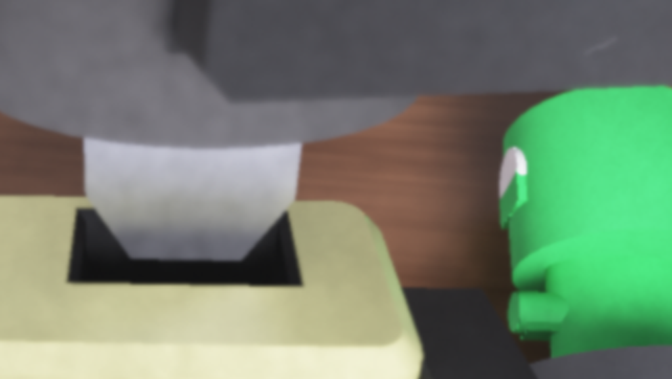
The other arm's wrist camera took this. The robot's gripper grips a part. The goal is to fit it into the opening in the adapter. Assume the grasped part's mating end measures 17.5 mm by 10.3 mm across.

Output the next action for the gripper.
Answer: It's lined up and straight, so push it straight in.
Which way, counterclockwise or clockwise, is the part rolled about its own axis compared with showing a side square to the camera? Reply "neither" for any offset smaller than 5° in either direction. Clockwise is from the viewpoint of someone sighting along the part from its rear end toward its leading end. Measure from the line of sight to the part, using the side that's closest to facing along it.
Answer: neither
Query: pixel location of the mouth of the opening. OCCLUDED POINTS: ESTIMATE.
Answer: [183, 245]
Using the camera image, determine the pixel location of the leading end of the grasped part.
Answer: [185, 242]
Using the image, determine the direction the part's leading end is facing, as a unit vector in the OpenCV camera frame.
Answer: [-0.01, 0.80, 0.60]
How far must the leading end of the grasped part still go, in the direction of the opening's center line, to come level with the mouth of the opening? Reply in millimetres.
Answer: 0 mm
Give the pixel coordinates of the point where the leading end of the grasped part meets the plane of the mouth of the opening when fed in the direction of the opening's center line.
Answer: [185, 244]
